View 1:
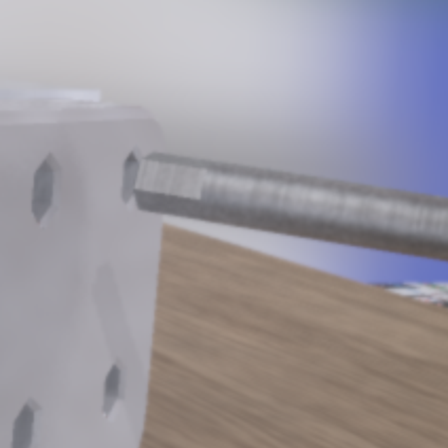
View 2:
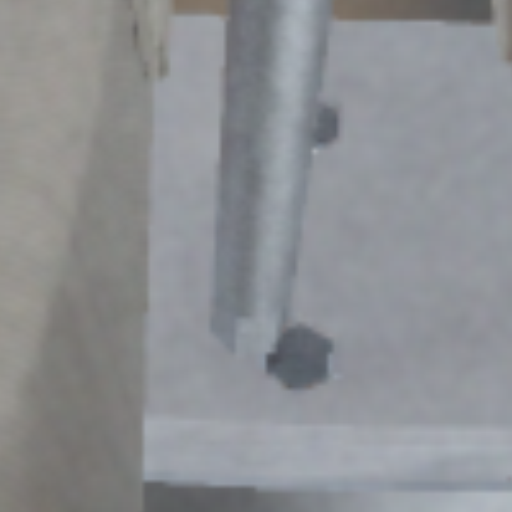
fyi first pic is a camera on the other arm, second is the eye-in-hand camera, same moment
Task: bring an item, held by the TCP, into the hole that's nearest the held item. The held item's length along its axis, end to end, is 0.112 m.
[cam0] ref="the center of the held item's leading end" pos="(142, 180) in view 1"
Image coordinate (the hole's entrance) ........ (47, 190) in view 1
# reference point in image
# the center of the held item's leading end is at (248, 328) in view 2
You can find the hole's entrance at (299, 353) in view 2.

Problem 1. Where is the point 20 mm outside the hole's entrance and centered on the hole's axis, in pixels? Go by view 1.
(188, 207)

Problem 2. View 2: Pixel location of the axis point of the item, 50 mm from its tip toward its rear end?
(275, 49)

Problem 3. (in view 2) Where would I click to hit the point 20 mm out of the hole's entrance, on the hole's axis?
(305, 275)

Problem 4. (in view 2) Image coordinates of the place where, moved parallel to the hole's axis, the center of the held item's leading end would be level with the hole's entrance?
(248, 369)

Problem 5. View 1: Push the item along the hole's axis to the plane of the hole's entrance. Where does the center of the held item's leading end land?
(65, 171)

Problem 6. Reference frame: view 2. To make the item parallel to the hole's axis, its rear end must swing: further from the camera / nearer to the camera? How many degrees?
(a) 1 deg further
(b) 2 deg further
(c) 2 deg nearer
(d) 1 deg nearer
c

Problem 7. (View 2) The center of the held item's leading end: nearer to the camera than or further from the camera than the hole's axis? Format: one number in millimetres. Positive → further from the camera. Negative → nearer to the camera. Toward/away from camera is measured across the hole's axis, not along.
-2.4

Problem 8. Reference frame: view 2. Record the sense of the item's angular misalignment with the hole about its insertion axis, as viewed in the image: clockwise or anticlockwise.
clockwise

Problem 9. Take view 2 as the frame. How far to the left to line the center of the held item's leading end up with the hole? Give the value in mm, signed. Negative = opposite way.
-5.7

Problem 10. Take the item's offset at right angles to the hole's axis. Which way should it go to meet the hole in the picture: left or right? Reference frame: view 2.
Right

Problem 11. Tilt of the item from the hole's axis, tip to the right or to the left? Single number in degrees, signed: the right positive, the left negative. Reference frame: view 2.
-2

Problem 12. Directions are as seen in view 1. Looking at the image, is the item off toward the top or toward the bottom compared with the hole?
It's off toward the top of the image.
